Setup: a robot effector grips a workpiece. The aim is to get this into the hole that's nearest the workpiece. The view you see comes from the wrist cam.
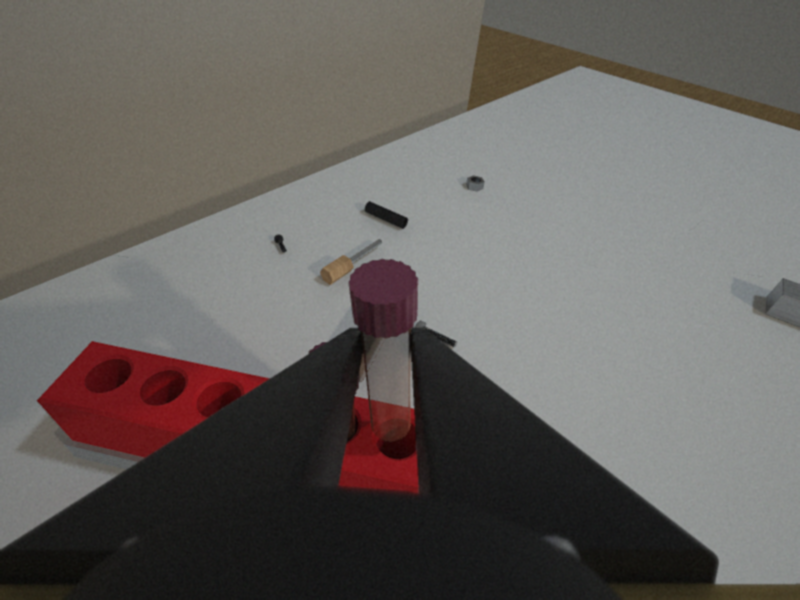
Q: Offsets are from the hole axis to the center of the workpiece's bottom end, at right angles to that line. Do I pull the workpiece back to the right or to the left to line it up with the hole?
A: right

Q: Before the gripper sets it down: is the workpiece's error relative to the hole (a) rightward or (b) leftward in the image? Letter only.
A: b

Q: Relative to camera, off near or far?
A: Near

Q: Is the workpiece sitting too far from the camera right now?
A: No

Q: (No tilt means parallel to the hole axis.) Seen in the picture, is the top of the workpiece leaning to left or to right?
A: left

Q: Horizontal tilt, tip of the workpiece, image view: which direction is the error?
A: Right
